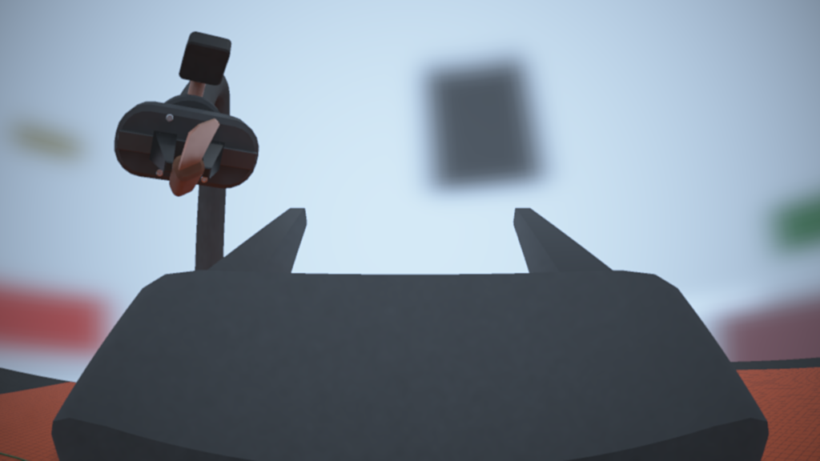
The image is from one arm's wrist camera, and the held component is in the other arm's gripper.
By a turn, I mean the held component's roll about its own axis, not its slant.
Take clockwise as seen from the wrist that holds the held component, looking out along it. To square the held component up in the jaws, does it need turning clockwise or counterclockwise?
Counterclockwise

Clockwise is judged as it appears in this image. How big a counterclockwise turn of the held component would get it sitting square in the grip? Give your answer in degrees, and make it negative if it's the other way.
-31

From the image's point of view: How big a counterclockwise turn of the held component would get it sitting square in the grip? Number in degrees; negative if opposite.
-31

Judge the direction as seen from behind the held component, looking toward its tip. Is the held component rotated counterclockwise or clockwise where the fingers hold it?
Clockwise
